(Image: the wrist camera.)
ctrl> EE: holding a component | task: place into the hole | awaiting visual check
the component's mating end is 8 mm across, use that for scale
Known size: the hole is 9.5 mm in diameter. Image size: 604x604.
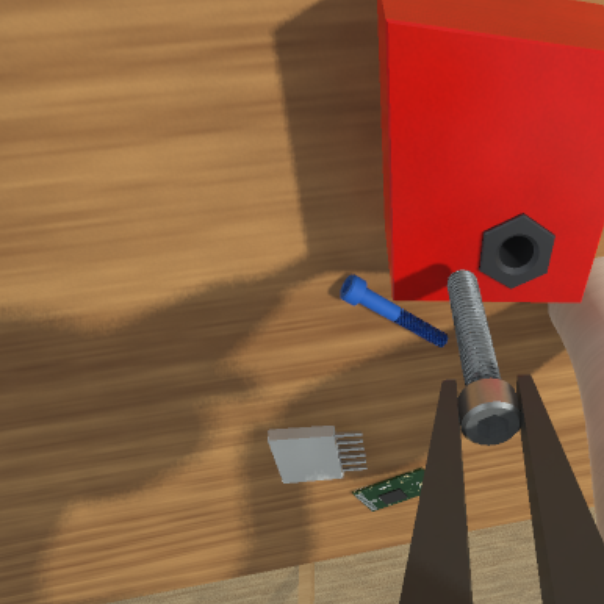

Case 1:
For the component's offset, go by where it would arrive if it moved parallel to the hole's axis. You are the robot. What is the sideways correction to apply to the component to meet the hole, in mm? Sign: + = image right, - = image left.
+16 mm
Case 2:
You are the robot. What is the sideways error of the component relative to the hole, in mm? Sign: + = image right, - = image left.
-16 mm
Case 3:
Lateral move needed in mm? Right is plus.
16 mm
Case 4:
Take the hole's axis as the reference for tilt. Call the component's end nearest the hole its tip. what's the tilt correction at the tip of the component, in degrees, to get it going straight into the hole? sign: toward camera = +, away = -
+4°
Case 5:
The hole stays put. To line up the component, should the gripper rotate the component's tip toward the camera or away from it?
Rotate the tip 4° toward the camera.
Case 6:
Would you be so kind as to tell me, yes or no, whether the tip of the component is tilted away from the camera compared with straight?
Yes
